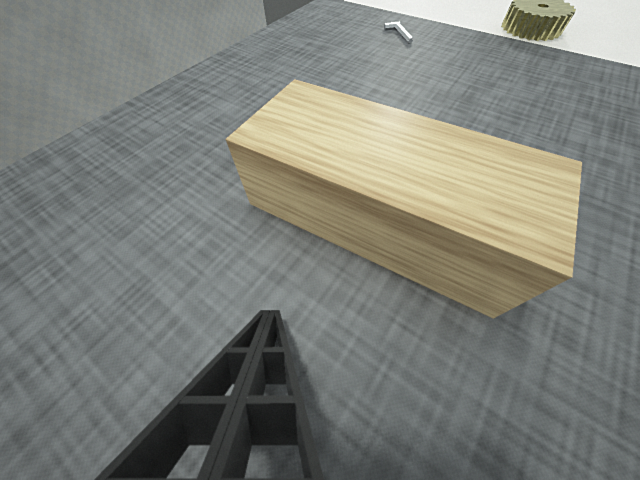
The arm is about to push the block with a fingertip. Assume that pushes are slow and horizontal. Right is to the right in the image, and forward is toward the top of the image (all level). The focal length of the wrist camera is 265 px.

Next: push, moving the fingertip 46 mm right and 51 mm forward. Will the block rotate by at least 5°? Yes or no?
No

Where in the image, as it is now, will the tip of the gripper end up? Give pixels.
[377, 211]

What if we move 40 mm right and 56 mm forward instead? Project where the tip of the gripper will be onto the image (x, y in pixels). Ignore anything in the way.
[364, 204]

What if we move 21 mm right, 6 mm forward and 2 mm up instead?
[326, 304]
